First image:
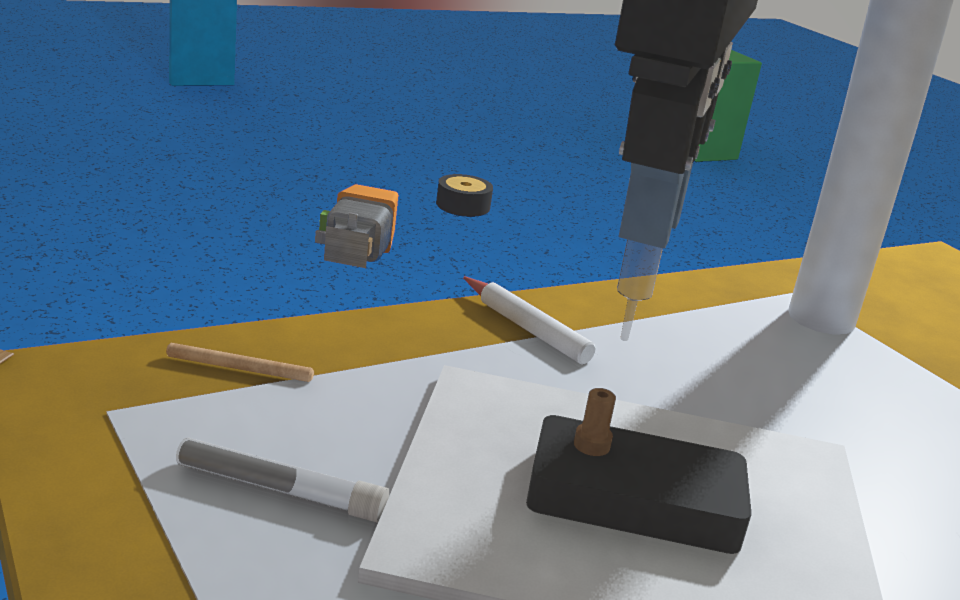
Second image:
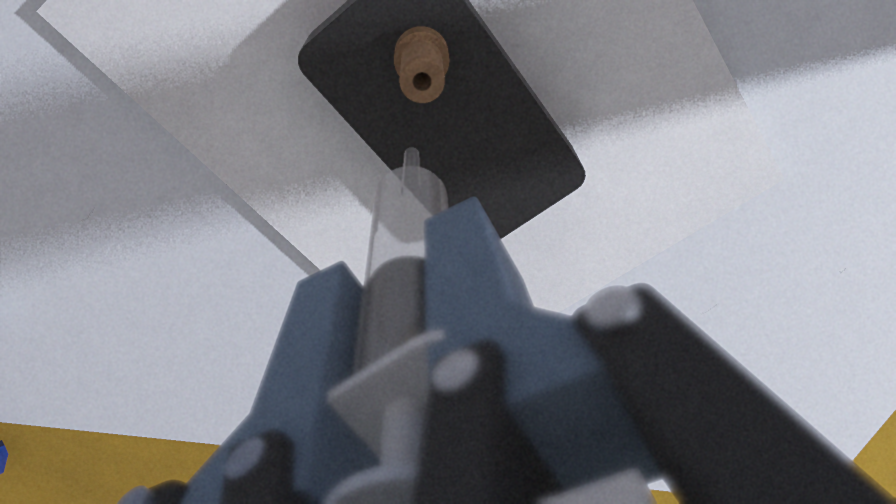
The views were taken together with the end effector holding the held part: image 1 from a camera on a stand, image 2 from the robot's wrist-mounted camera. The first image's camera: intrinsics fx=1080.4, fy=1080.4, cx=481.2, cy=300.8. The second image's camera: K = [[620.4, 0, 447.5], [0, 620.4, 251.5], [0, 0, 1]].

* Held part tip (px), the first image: (624, 339)
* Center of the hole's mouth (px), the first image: (602, 394)
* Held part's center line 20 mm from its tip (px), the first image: (634, 293)
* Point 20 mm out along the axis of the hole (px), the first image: (611, 352)
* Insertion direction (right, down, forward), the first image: [-0.13, 0.89, 0.44]
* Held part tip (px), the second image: (411, 153)
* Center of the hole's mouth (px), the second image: (422, 81)
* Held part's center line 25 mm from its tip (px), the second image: (410, 209)
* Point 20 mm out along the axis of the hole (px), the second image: (422, 109)
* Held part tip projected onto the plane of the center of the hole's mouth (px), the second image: (412, 106)
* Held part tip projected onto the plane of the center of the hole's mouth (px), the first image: (610, 403)
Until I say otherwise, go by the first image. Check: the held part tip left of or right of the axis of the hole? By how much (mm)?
4 mm right
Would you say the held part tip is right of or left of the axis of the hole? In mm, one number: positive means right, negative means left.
4
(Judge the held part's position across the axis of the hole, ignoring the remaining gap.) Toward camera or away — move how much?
6 mm away from the camera.
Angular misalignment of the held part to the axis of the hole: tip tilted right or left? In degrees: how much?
0°
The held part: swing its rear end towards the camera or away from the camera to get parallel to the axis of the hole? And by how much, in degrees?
0°
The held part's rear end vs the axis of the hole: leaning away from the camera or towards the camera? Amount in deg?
0°
